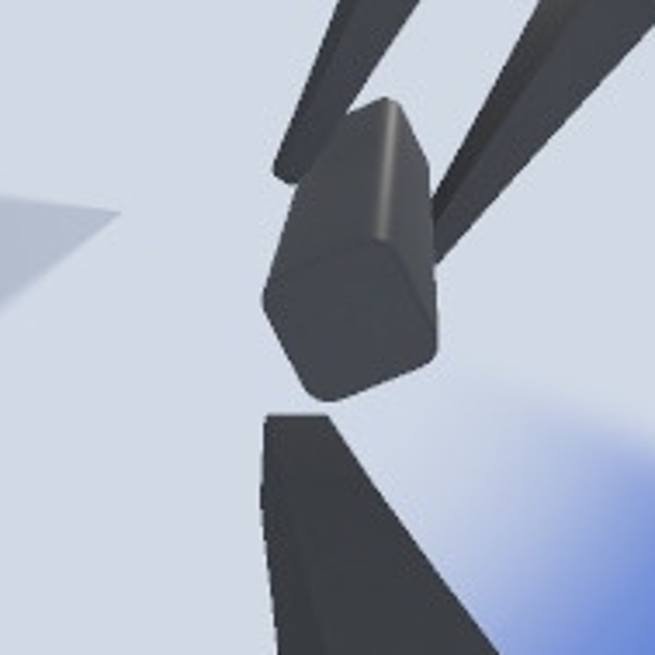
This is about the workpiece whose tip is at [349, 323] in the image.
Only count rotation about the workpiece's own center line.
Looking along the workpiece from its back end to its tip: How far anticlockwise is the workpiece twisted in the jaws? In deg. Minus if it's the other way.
28.4

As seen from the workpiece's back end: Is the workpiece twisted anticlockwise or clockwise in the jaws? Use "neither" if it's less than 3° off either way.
Anticlockwise

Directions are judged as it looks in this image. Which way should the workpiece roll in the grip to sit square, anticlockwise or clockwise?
Anticlockwise
